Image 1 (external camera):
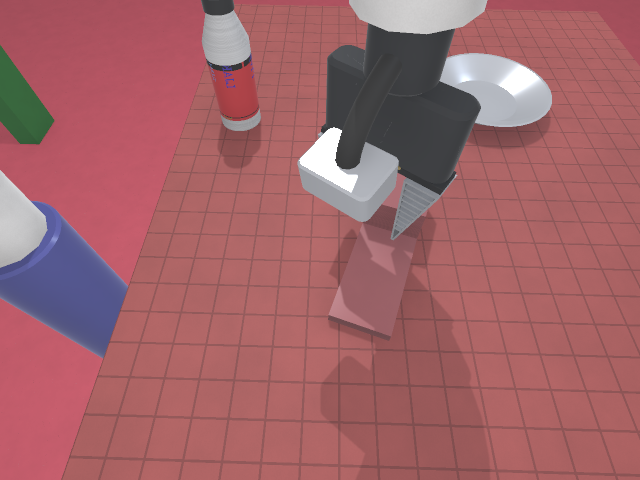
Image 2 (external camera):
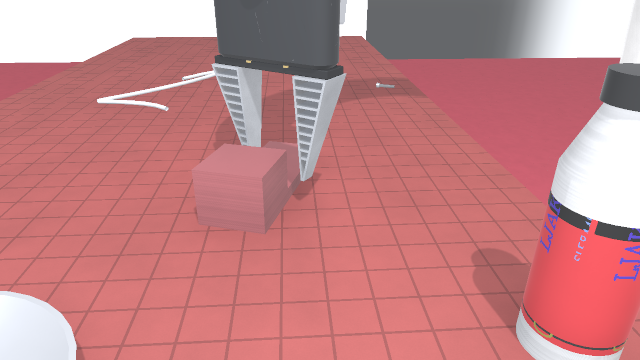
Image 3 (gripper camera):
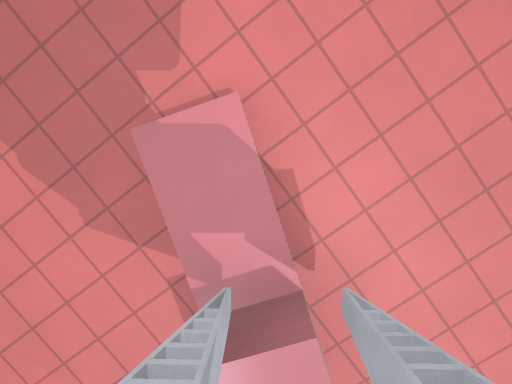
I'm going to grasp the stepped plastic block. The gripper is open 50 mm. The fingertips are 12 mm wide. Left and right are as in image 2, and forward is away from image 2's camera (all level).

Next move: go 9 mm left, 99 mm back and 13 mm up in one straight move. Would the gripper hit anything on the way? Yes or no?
Yes
